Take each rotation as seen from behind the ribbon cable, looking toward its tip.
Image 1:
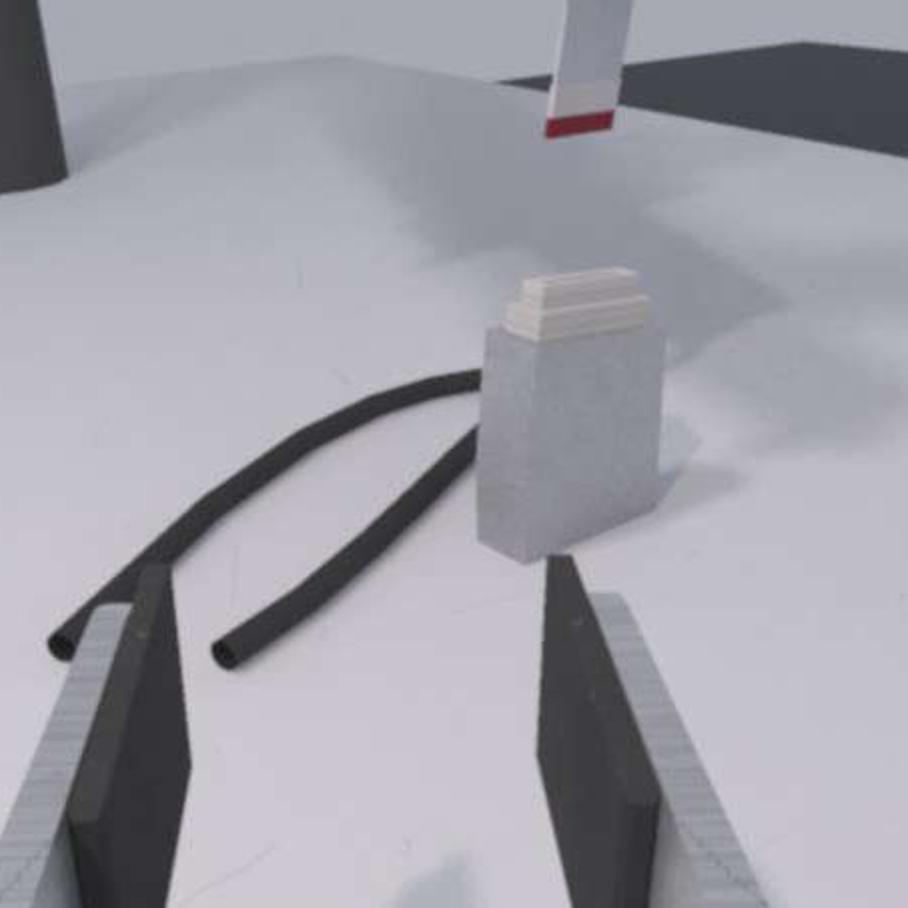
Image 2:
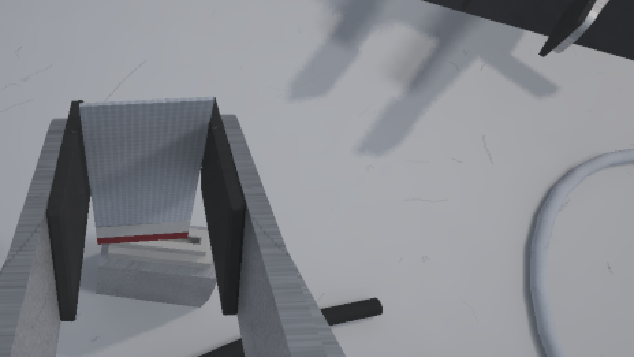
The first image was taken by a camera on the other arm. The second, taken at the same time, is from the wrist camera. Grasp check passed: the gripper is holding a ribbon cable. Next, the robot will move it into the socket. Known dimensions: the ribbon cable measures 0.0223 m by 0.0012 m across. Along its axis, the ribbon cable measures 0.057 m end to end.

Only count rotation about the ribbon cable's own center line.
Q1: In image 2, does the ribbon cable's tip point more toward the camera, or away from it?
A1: Away
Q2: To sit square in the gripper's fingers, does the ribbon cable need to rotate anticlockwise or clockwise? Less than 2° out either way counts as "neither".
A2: Clockwise
